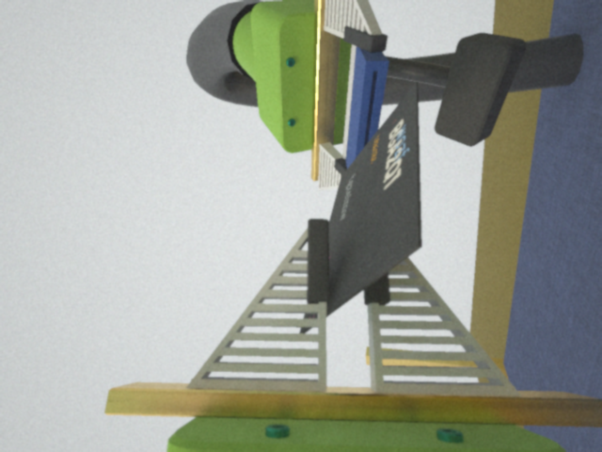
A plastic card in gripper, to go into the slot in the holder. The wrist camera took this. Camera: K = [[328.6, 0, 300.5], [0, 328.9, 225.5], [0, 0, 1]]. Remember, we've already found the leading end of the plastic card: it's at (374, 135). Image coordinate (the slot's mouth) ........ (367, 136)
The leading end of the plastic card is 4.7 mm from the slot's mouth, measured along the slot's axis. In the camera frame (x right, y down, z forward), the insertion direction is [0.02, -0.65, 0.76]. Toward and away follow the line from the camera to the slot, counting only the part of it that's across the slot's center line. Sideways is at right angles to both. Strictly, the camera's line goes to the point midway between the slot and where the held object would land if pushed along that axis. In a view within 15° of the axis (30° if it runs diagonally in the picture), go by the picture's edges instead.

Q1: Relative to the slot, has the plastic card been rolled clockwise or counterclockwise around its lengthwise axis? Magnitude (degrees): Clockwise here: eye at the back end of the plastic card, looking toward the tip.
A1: 28° clockwise
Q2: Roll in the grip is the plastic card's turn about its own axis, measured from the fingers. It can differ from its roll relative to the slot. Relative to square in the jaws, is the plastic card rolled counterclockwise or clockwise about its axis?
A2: clockwise
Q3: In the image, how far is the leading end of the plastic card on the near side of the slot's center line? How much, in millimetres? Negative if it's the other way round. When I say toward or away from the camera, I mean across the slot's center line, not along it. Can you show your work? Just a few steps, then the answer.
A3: Tip at (374, 135), slot at (367, 136)
Gap along the axis ≈ 4.7 mm
Pushed straight in, it lands at (372, 131)
Its miss has a component of 2.7 px to the near side
Scale that way ≈ 2.04 px/mm
Offset = 2.7 / 2.04 = 1.3 mm
Final answer: 1.3
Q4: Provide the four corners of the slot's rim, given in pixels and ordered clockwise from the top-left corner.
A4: (373, 73), (377, 73), (362, 186), (359, 186)
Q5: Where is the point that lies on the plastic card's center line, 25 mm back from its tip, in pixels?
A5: (369, 167)
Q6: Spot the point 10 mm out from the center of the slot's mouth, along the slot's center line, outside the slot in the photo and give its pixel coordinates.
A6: (370, 146)
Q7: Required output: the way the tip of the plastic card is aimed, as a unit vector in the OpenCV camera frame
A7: [0.24, -0.68, 0.69]
